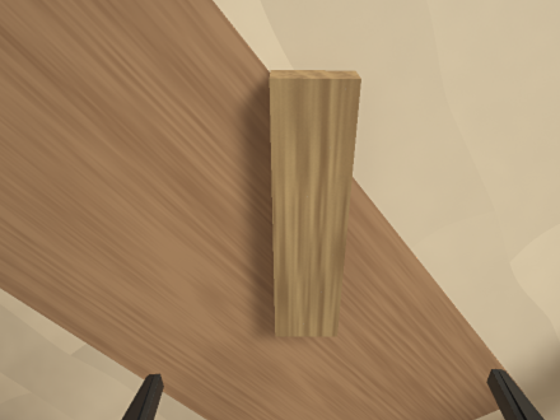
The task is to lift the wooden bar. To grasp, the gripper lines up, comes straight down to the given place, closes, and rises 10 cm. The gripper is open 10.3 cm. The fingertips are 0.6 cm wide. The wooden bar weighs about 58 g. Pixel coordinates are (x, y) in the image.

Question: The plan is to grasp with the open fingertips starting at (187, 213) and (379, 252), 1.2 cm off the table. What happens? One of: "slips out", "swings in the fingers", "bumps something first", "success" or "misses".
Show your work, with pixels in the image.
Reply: Way in: clear.
The fingers overlap it by 0.6 cm from their tips.
Width at the pads: 3.8 cm
Once gripped, the pads press on it about 10° from head-on.
Weight: about 58 g
Center of mass: (309, 224), 0.6 cm horizontally from the middle of where it's gripped
The pads can hold that.
Answer: success
